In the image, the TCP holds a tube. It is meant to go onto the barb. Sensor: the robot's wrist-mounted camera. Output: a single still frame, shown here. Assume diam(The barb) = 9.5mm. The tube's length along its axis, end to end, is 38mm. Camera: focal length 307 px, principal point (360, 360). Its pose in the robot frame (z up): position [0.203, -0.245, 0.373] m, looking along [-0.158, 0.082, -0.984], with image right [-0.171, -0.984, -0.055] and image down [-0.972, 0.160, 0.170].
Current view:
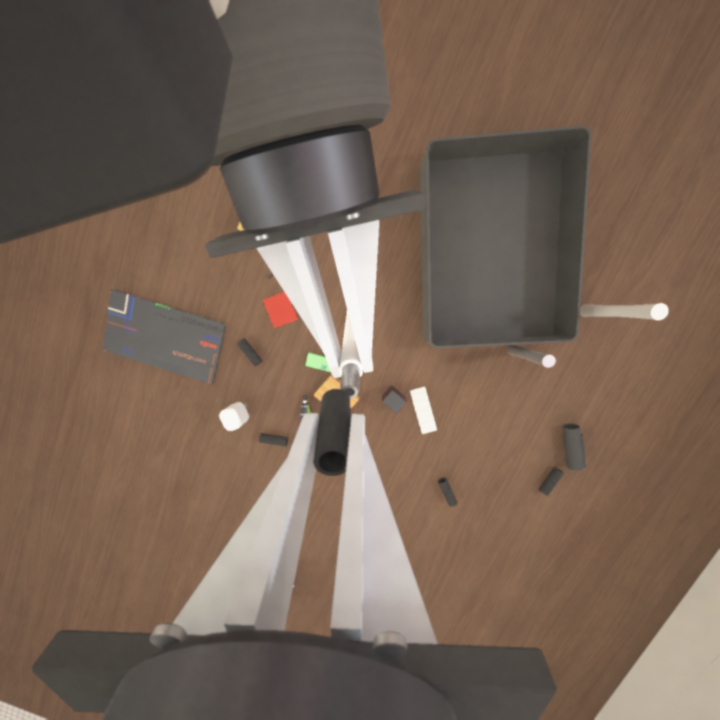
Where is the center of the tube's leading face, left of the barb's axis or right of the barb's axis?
Left
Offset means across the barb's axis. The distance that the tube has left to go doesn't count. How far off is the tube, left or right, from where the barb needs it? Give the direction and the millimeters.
5.8 mm left
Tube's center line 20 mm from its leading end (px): (334, 428)
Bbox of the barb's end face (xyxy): [341, 385, 357, 398]
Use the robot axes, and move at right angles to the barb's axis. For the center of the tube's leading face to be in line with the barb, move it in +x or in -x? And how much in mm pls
3.0 mm +x
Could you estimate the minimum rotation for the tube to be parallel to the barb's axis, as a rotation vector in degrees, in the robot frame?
[-2, 0, -1]
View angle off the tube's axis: 34°
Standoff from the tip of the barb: 0.4 mm
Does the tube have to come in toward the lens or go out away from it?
in
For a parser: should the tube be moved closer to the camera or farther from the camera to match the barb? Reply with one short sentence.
It should be moved closer to the camera.
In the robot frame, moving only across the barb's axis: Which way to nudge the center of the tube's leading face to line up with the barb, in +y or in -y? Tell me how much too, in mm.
7.0 mm -y
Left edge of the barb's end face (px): (341, 391)
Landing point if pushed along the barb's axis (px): (336, 400)
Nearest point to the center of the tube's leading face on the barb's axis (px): (349, 392)
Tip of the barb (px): (349, 392)
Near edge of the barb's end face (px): (350, 385)
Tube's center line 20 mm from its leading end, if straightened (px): (332, 428)
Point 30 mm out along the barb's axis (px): (346, 436)
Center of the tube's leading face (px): (335, 400)
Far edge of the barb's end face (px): (348, 398)
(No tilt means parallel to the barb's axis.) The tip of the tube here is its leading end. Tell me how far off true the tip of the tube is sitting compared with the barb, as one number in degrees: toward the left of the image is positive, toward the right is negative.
2°
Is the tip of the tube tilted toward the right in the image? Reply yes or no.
no
